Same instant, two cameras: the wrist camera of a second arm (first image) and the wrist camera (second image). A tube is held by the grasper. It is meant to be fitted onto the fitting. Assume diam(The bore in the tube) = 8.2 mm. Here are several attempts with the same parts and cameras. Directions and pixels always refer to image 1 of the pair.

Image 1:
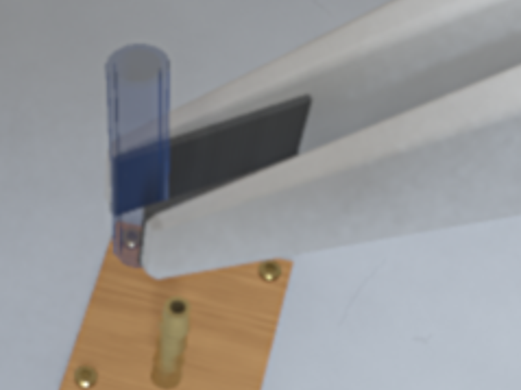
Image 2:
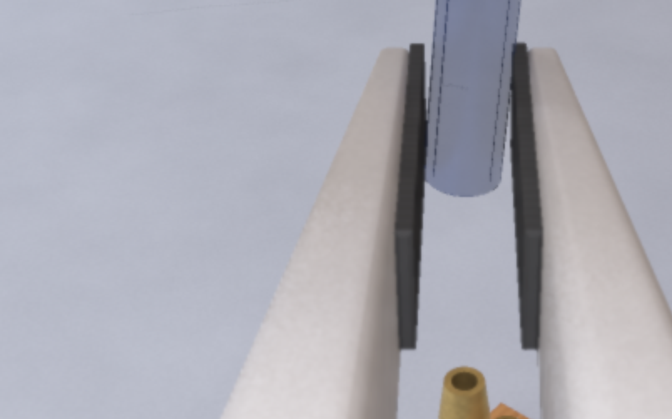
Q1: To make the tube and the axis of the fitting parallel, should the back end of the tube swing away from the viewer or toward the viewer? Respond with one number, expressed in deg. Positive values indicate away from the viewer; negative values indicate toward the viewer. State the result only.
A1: -3

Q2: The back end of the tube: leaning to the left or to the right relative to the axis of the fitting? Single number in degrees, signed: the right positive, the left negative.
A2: -5

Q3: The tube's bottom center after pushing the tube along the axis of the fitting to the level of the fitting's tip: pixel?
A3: (131, 324)

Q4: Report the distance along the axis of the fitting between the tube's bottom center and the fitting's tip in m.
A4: 0.028 m

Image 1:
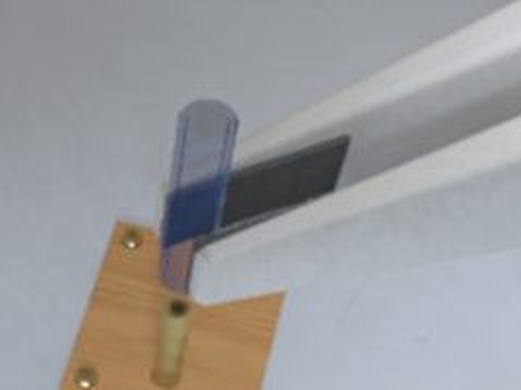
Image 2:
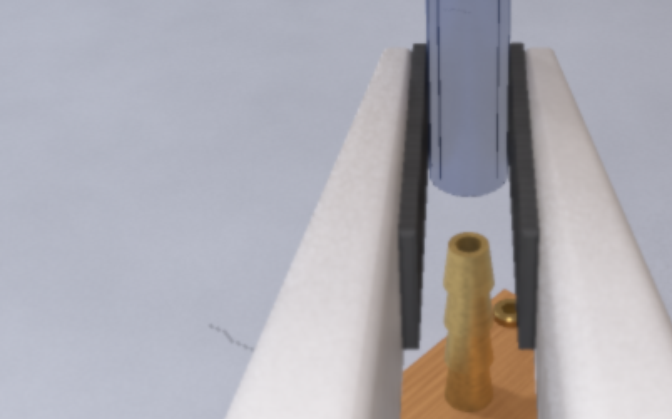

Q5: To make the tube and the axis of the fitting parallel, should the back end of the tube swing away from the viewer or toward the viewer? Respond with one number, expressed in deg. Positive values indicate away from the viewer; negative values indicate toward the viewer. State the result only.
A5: 0

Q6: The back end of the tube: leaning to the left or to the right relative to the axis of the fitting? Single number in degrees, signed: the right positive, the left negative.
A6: 0

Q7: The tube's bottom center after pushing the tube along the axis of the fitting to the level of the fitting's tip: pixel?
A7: (177, 307)

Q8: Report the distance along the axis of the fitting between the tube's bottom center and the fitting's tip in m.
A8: 0.012 m
